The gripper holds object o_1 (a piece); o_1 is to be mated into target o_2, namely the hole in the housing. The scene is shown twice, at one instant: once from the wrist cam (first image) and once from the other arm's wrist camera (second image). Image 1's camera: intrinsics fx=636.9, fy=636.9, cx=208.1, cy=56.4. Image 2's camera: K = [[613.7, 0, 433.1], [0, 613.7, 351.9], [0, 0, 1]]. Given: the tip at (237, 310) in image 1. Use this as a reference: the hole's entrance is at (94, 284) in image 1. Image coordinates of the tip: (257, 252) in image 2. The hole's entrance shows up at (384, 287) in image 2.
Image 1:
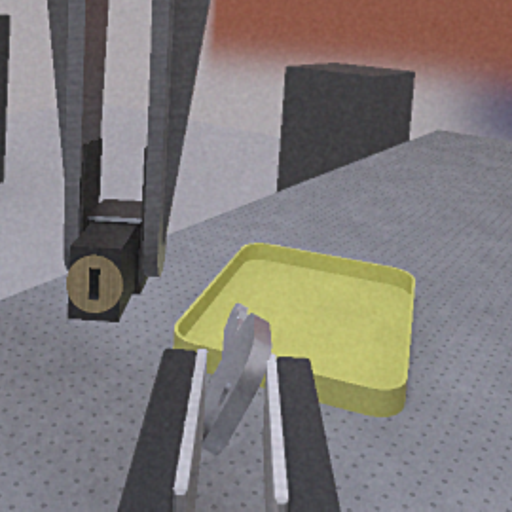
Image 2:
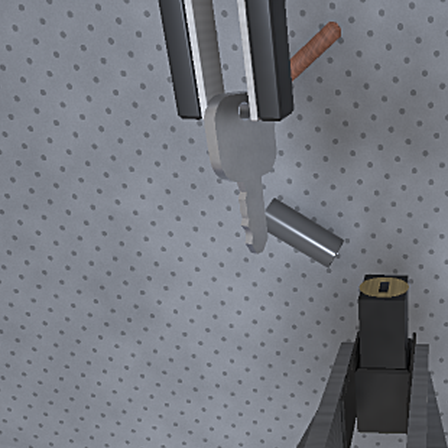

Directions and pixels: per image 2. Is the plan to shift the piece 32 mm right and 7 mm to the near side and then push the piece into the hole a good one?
Not yet. Twist the piece 27 deg counterclockwise, as seen from its tail end. Then make that move, and guide it straight in.
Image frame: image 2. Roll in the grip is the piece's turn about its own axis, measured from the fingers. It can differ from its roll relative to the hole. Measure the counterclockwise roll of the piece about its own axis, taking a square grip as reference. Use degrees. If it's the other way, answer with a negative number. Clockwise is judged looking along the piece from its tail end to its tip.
-27
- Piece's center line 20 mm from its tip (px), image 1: (235, 355)
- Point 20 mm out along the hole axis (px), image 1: (69, 321)
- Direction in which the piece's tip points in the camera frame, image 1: [0.06, 0.00, 1.00]
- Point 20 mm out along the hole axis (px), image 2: (382, 212)
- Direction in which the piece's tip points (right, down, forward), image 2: [-0.02, 0.87, 0.49]
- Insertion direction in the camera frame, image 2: [-0.02, 0.87, 0.49]
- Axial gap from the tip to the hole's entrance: 9 mm
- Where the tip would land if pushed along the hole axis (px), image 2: (260, 283)
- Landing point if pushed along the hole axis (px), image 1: (238, 295)
